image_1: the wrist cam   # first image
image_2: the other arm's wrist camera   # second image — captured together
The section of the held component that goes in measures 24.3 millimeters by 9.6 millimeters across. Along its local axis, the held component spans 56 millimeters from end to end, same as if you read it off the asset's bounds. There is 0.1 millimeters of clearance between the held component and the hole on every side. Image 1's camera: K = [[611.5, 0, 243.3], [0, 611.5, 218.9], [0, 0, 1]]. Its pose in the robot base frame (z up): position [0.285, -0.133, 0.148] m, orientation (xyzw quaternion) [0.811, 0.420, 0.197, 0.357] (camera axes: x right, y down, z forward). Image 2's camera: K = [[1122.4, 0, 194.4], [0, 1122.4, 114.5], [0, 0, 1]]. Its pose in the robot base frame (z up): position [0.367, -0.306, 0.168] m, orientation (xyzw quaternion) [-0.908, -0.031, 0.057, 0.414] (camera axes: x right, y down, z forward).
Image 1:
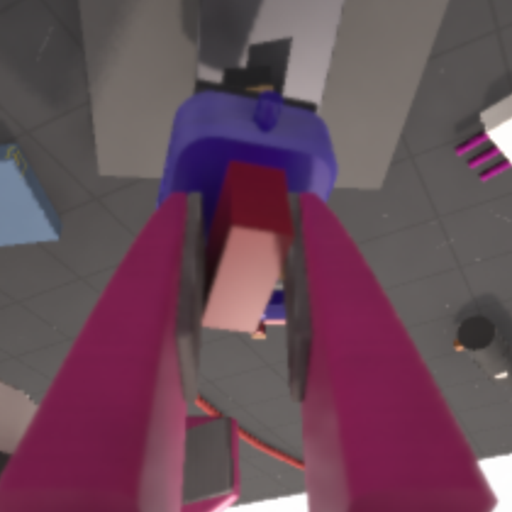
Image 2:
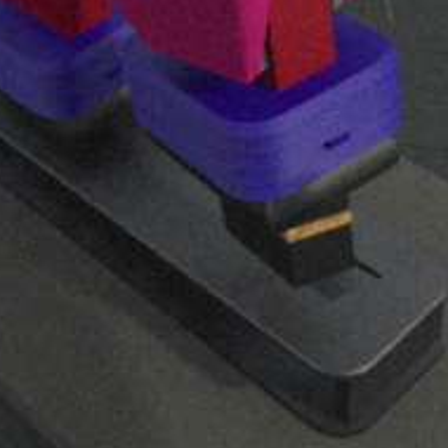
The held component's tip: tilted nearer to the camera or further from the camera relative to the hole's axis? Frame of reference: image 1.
further

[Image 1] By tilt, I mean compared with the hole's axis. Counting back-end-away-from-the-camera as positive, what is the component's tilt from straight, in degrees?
-6.5 degrees

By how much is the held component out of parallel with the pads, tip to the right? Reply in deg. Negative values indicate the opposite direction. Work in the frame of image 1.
-2.1

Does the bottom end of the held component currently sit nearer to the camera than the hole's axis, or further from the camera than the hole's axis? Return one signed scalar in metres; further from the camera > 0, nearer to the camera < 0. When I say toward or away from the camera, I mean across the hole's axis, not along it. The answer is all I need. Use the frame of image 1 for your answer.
0.0003

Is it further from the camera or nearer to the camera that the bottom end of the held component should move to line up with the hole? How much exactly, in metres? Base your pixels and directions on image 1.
0.0003 m nearer

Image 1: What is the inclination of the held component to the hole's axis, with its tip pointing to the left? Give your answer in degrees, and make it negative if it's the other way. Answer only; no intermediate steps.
1.3

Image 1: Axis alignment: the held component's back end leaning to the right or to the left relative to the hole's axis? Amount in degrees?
1.3 deg right

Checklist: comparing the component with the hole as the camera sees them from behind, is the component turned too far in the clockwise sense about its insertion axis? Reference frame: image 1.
Yes

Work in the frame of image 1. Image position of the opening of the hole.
(265, 80)

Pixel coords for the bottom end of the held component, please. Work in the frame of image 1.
(235, 106)

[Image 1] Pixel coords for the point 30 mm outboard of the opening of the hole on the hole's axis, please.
(271, 165)

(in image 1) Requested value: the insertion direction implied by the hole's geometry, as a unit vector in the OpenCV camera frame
[-0.02, -0.74, 0.67]

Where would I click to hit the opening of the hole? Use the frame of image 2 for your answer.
(307, 255)

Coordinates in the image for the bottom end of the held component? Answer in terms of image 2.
(283, 246)

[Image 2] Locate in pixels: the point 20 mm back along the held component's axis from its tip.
(269, 149)

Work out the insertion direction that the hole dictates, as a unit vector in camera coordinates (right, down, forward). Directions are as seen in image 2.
[0.08, 0.75, 0.65]

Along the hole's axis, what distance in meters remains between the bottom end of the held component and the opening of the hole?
0.0091 m

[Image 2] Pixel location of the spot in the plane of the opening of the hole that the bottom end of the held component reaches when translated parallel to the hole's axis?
(284, 283)

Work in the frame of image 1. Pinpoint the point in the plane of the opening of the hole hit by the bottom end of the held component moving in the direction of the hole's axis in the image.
(235, 82)

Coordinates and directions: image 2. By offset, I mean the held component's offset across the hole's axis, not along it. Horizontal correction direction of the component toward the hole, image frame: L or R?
R

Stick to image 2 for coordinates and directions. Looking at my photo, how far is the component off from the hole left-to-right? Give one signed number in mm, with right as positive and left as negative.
-4.0 mm
